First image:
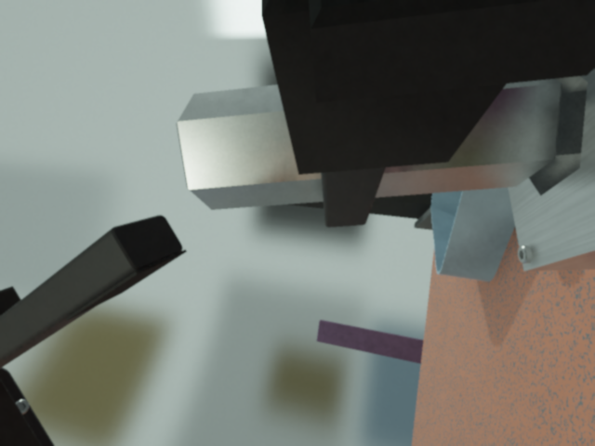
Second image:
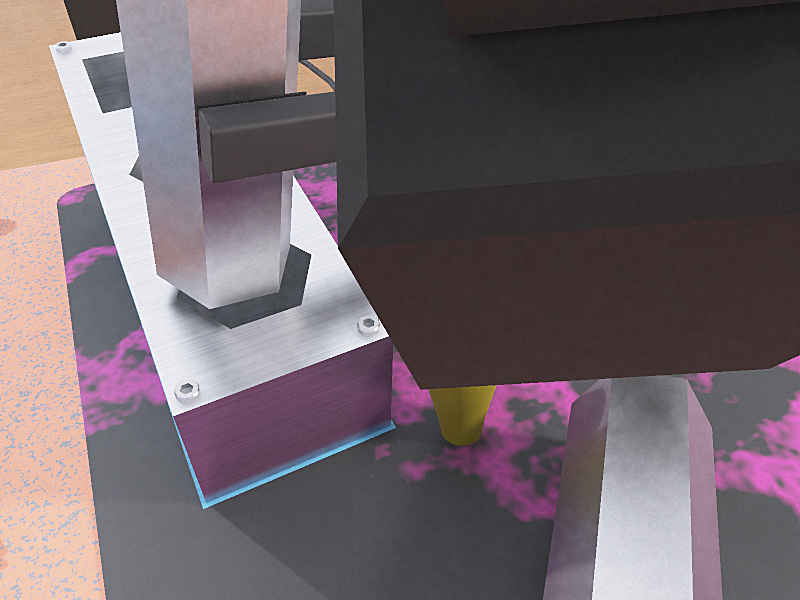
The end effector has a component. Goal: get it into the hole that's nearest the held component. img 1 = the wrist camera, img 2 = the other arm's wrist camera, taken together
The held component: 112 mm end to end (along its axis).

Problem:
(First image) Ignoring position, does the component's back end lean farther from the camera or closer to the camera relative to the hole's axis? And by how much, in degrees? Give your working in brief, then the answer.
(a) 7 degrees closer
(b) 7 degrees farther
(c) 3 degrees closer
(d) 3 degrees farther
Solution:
If it were straight, the component would be seen about 67° from end-on
It's seen about 60° from end-on
Its back end leans 67 - 60 = 7° closer to the camera, so its leading end points farther from the camera
=> a
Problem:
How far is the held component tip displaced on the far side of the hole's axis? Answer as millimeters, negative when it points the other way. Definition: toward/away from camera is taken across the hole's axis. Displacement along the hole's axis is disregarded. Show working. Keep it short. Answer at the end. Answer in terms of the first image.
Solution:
The first image: leading end at [522, 124], hole at [545, 128]
The second image: leading end at [226, 261], hole at [246, 275]
Let g be the gap along the axis, d the offset away from the first image's camera, and s the offset downward in the first image
s ≈ -1.8 mm
In the first image it looks 6.1 mm out along the axis: 0.9 g + 0.43 d = 6.1
In the second image it looks -5.2 mm across the axis (right is positive): -0.95 d - 0.31 s = -5.2
Solving: g = 3.9 mm, d = 6.1 mm
=> 6.1
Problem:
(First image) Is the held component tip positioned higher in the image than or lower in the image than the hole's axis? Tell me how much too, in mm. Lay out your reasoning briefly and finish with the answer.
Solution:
Leading end at [522, 124], hole at [545, 128]
Gap along the axis ≈ 3.8 mm
Pushed straight in, it lands at [535, 123]
Its miss has a component of 5.7 px up in the image
Scale that way ≈ 3.16 px/mm
Offset = 5.7 / 3.16 = 1.8 mm
=> Higher, 1.8 mm
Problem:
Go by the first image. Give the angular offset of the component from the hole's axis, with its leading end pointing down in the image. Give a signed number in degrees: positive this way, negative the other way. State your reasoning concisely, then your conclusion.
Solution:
Leading end at [522, 124]
50 mm back along its center line: [372, 138]
If it were straight, that would be at [371, 141]
The difference has a component of 2.4 px up in the image
At about 2.85 px/mm, that's 2.4 / 2.85 = 0.8 mm
Its back end leans asin(0.8 / 50) = 1° that way, so its leading end points down in the image
=> 1
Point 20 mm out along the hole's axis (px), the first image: [476, 135]
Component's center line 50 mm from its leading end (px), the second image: [219, 125]
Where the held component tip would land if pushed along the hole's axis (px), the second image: [228, 270]
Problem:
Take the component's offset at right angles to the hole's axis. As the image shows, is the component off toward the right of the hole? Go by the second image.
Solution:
No
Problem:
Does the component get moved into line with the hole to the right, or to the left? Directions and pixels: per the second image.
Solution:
right
